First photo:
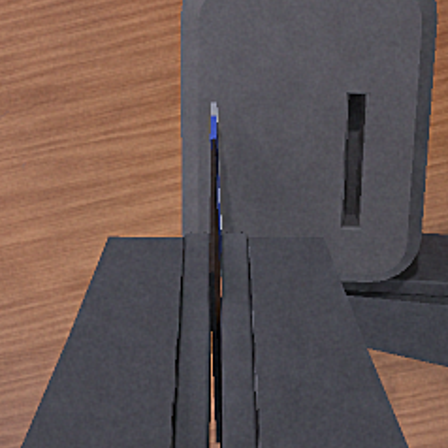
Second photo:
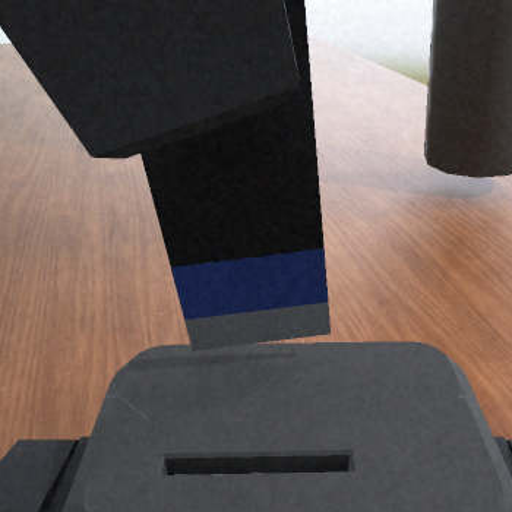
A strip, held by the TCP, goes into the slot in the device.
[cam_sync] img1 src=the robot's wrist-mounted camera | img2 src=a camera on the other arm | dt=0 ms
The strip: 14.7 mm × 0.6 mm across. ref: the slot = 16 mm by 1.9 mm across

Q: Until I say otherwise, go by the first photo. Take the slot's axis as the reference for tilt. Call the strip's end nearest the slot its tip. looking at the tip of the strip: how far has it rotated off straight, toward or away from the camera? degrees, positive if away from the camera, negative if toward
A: -6°
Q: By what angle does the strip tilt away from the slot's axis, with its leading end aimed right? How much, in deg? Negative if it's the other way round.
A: -1
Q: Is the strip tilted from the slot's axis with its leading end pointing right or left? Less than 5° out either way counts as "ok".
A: ok
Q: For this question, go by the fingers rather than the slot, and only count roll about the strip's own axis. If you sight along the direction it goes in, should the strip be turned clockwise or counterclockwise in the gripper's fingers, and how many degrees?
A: Clockwise, 2 degrees
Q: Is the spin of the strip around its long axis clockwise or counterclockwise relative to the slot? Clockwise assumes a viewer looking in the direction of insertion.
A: Counterclockwise
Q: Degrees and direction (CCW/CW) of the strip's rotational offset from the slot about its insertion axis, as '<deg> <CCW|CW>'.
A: 2 CCW
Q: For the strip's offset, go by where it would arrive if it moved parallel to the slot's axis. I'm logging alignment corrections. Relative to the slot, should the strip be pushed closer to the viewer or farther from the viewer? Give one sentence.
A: It should be pushed farther from the viewer.
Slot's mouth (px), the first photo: (354, 162)
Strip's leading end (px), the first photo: (216, 163)
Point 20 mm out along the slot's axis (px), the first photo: (386, 237)
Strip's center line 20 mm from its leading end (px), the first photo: (215, 261)
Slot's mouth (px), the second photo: (256, 462)
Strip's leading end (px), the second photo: (261, 340)
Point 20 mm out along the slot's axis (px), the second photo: (246, 245)
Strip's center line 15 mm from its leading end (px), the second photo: (238, 207)
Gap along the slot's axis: 1.8 mm
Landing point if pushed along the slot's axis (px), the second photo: (262, 354)
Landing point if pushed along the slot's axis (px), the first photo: (216, 158)
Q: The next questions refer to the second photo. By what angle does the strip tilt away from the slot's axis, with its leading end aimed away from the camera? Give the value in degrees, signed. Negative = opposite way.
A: 2
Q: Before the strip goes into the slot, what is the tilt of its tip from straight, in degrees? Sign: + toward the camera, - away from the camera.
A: -2°
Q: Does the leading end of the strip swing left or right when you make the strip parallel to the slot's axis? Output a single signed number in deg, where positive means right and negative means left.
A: -6
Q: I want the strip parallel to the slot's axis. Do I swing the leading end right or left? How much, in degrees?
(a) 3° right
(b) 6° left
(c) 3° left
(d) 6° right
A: b
